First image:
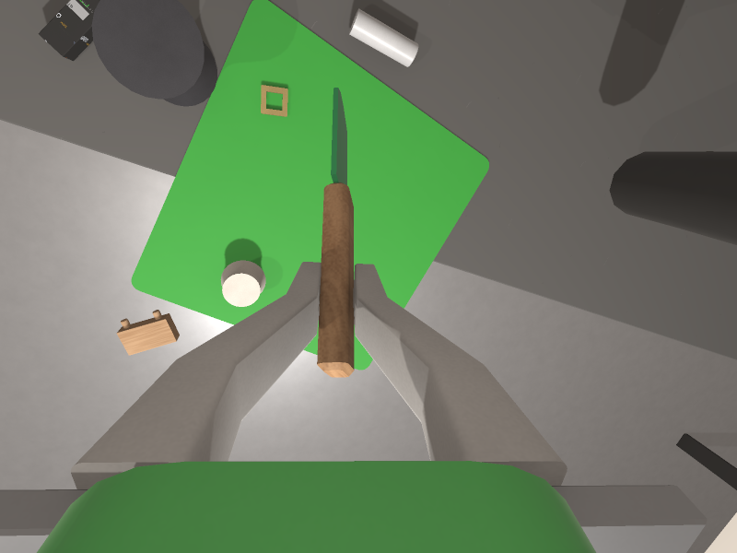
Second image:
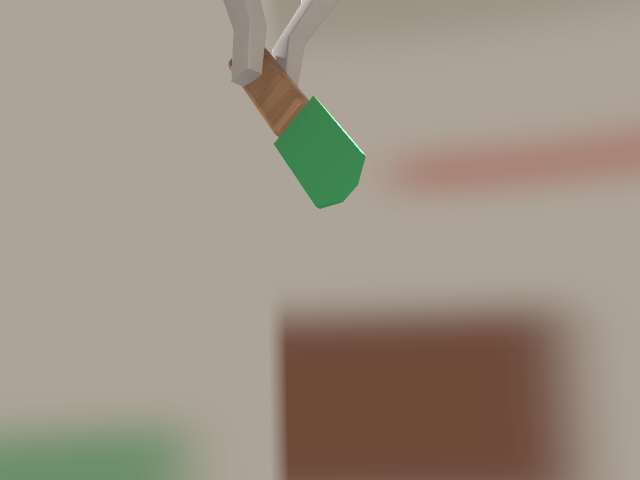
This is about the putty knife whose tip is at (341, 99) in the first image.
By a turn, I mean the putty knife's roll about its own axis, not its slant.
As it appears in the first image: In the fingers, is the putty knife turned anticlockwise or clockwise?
Anticlockwise

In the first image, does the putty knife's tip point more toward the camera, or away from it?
Away

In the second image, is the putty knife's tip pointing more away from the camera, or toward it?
Toward
